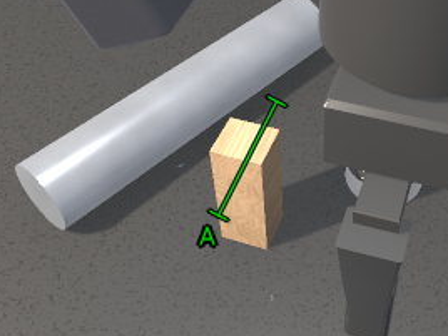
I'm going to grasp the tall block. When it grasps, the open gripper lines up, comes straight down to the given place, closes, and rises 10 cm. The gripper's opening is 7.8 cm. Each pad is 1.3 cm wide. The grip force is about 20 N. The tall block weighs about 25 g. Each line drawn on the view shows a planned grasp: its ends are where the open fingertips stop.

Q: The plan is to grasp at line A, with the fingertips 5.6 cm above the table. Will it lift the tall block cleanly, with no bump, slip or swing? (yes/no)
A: yes
